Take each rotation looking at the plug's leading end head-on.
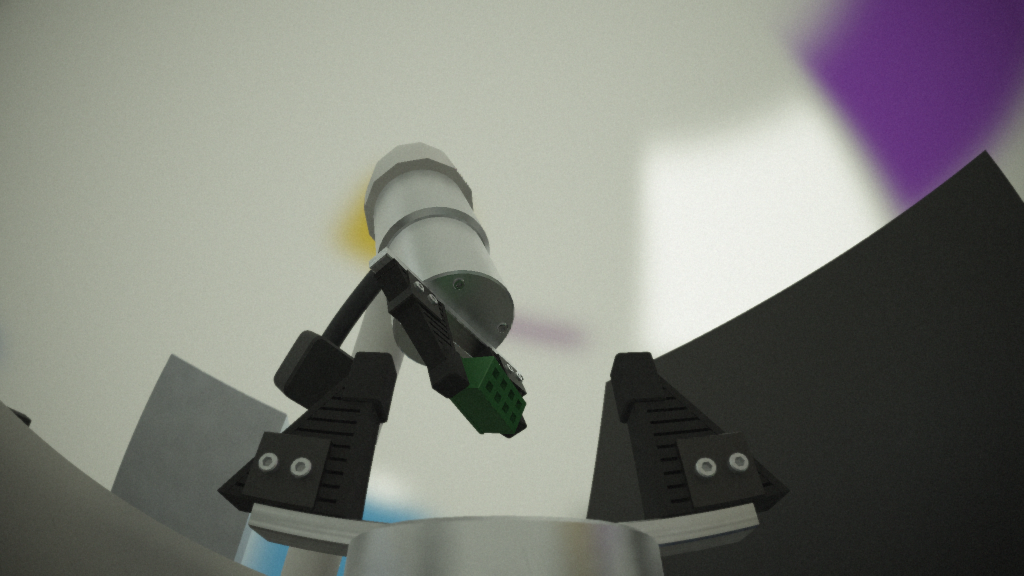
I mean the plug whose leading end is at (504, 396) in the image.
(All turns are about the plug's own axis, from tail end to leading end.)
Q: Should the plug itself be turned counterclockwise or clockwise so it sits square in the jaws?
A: Counterclockwise
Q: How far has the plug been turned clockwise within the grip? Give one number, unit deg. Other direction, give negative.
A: 14
